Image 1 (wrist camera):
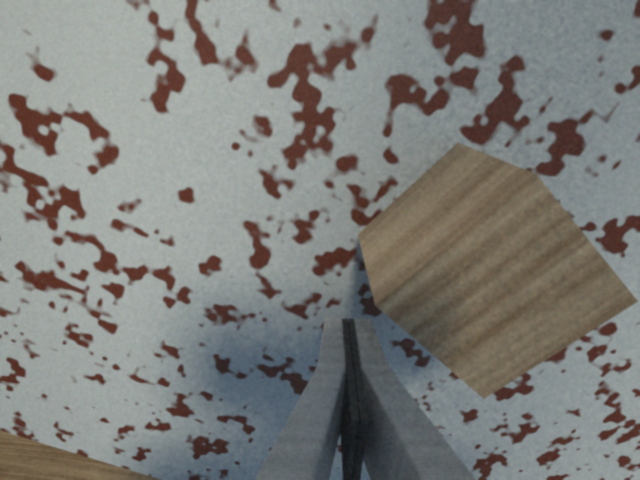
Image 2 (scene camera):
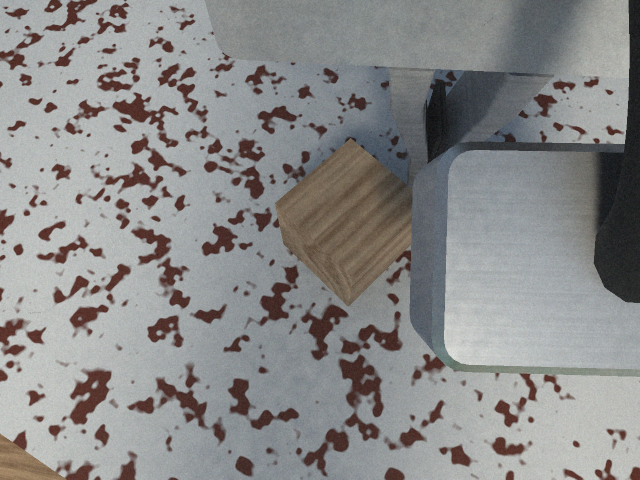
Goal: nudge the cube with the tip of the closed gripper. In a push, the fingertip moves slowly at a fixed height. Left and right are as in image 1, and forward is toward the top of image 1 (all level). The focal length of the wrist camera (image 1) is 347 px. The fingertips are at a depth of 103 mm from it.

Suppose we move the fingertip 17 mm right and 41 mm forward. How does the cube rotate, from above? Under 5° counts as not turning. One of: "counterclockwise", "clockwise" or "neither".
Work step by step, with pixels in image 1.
The push goes from (345, 351) to (418, 222).
In image 1, it goes mostly up.
The center of mass is at (469, 261). Projected to the push's height, it's at (465, 255).
The push's line passes left of the center of mass.
Pushing up, left of the center of mass, turns it clockwise.
Answer: clockwise
